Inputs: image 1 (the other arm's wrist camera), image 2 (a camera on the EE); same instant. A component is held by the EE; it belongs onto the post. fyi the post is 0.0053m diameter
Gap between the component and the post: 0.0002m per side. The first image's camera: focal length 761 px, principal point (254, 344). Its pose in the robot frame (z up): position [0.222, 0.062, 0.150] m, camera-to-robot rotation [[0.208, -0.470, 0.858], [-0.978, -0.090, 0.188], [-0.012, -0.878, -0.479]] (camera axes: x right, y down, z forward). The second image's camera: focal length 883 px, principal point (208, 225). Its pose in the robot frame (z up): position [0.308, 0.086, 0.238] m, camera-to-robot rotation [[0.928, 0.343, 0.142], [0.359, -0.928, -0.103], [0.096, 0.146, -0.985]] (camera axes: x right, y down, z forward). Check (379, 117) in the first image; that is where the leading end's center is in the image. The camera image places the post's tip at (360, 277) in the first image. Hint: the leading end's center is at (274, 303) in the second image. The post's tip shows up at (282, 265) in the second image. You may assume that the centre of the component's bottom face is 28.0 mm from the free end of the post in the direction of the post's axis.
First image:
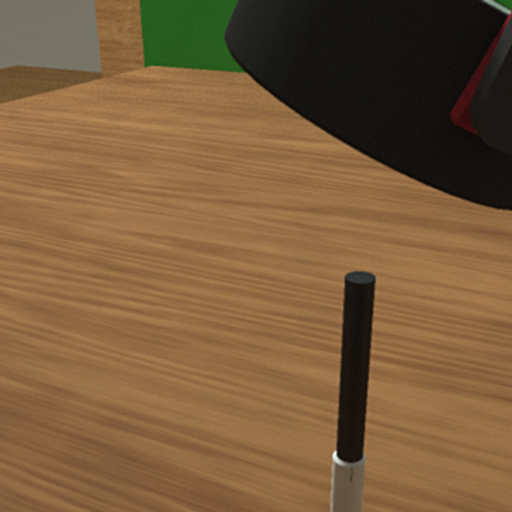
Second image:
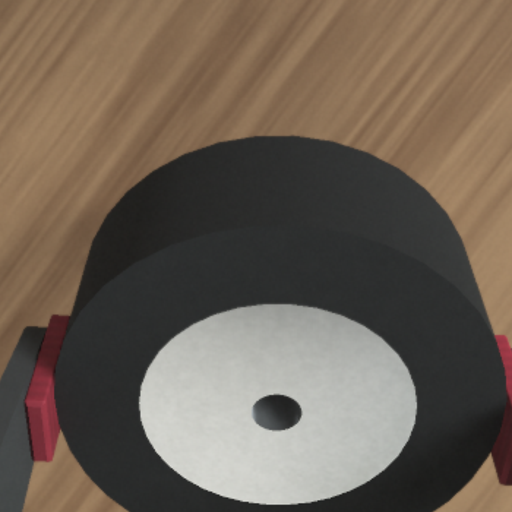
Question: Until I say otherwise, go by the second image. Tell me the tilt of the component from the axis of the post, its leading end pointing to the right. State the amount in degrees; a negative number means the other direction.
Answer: +8
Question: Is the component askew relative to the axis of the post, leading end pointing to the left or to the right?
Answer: Right
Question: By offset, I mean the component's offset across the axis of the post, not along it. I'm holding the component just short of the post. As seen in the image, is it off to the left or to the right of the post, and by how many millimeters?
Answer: To the left, 6.0 mm
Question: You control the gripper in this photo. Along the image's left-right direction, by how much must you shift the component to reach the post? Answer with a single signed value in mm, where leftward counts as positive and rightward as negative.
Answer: -6.0 mm
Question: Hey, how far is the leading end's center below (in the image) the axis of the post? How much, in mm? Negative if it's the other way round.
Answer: -0.4
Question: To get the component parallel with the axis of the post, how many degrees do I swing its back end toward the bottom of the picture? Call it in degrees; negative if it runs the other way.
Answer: -25
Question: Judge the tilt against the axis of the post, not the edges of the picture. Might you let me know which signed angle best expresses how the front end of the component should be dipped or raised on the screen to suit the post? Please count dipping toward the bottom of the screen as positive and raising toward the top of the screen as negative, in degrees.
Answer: +25°
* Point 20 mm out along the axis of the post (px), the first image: (367, 160)
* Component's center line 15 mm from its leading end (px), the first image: (435, 17)
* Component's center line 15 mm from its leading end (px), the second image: (276, 383)
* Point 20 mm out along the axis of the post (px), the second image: (307, 292)
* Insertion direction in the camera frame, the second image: [-0.10, -0.15, 0.98]
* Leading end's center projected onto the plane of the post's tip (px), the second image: (245, 263)
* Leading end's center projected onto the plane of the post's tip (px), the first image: (368, 291)
